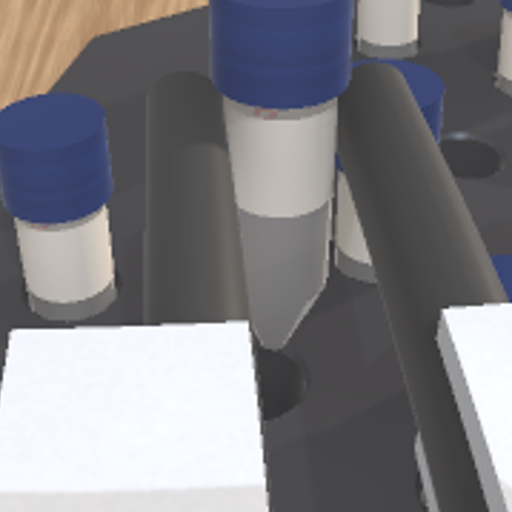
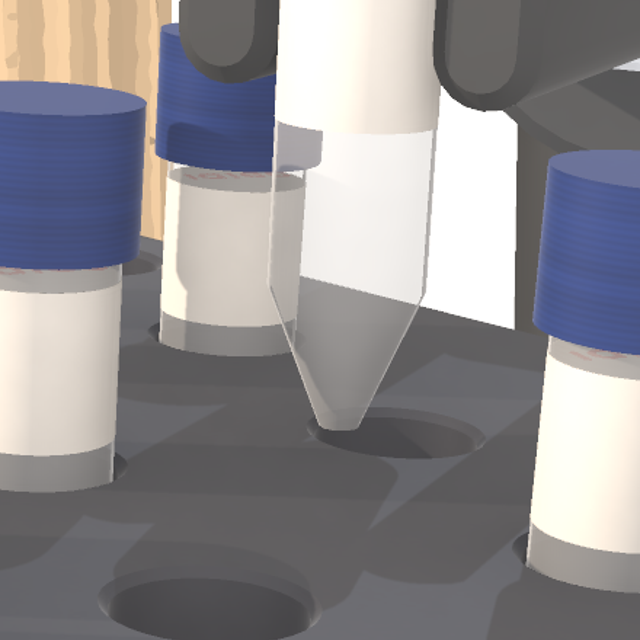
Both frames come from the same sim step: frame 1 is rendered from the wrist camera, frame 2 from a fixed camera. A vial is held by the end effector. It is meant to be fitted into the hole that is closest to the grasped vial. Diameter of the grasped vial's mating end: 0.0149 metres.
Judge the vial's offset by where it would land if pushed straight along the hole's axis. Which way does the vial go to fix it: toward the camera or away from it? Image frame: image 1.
Toward the camera, 6.7 mm.

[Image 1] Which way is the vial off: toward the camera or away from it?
Away from the camera, 6.7 mm.

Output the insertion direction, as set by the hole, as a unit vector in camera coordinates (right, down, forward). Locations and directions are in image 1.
[0.11, 0.86, 0.50]

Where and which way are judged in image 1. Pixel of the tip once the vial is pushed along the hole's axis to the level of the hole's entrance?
(273, 349)

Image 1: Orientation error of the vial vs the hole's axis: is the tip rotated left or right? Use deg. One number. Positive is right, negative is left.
-1

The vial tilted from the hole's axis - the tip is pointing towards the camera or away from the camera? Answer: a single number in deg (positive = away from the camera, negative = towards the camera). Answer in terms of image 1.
0

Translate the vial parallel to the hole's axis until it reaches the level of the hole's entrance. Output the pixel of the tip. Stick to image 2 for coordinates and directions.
(337, 441)

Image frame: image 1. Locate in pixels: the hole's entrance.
(253, 379)

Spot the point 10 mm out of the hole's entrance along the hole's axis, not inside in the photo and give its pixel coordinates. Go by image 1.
(253, 330)

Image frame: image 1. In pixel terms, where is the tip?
(273, 341)

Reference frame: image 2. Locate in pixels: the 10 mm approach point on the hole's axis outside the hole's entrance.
(404, 331)

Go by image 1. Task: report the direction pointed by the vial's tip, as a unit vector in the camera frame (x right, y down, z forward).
[0.10, 0.86, 0.50]

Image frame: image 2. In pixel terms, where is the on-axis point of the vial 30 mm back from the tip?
(357, 108)

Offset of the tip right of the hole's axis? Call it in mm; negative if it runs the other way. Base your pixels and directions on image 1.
3.0

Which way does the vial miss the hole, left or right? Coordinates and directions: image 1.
right

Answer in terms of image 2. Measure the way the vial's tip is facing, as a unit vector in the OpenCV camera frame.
[-0.05, 0.95, 0.32]

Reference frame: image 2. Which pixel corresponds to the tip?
(338, 425)

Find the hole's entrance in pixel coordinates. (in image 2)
(396, 432)

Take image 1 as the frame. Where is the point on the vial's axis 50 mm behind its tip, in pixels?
(280, 45)
